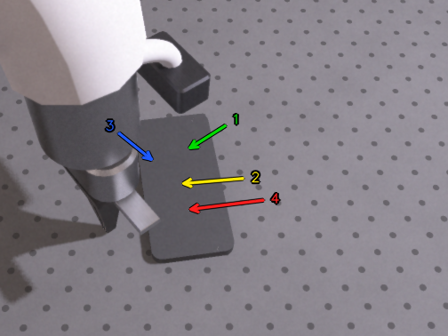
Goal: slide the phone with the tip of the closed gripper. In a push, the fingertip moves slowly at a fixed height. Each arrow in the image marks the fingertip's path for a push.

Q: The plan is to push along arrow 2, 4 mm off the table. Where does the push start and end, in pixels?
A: From [242, 178] to [183, 183]

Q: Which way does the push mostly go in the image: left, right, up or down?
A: left

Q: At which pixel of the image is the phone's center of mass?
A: [181, 183]

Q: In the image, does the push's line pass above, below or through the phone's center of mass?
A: Through it

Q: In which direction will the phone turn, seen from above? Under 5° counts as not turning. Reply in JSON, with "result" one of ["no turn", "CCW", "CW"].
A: {"result": "no turn"}
